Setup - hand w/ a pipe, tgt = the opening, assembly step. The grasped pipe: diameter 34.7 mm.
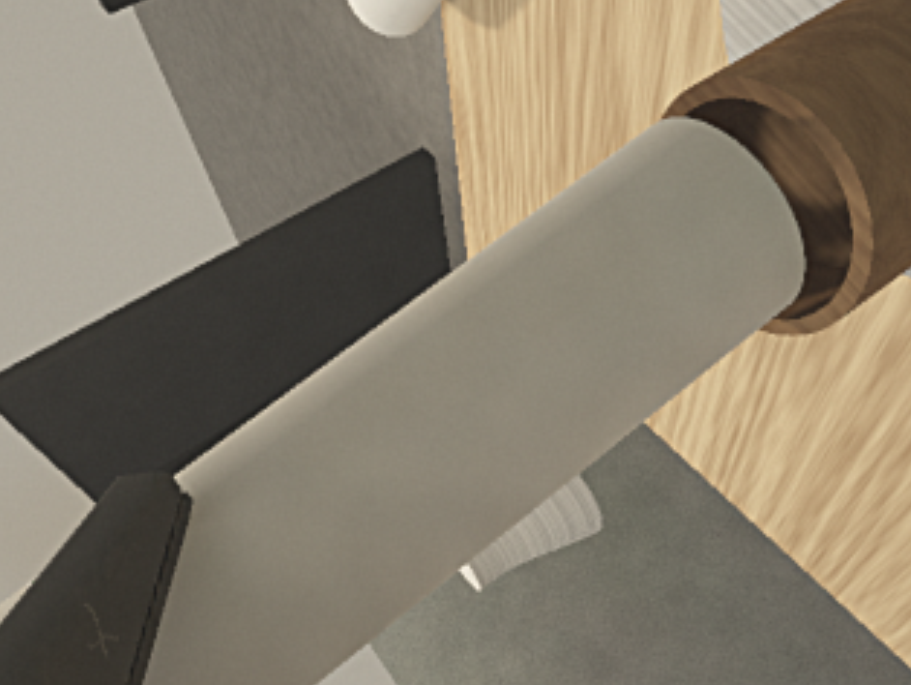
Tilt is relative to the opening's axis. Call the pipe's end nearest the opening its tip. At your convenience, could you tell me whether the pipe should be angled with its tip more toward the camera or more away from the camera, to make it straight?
Away
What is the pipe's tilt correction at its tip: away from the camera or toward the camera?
The tip needs 7° away from the camera.
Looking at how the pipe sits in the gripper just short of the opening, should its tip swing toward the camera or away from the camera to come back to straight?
Its tip should swing 7° away from the camera.
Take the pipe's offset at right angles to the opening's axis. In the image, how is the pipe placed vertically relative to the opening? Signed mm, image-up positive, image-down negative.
+2.2 mm
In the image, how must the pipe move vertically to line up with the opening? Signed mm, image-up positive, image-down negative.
-2.2 mm
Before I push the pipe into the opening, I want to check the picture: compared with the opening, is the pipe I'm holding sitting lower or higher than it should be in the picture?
higher
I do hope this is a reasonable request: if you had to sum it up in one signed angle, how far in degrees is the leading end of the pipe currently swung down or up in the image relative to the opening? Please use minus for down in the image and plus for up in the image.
+4°
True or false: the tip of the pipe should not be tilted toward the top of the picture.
True
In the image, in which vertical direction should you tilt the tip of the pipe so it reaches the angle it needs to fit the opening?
Down
